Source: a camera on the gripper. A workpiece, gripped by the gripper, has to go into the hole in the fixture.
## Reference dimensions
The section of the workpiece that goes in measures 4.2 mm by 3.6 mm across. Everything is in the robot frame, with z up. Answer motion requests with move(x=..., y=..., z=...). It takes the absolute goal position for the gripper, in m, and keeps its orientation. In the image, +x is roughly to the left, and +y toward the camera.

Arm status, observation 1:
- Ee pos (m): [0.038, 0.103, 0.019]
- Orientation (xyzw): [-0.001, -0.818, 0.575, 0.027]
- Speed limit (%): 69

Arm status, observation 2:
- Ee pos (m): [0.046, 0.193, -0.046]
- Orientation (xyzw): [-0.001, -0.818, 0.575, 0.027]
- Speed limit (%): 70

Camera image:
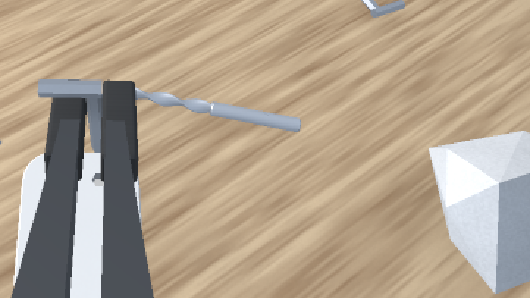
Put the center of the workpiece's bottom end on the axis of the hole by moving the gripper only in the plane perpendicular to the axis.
move(x=0.045, y=0.196, z=-0.046)
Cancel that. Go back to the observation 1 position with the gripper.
move(x=0.038, y=0.103, z=0.019)
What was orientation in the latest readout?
[-0.001, -0.818, 0.575, 0.027]
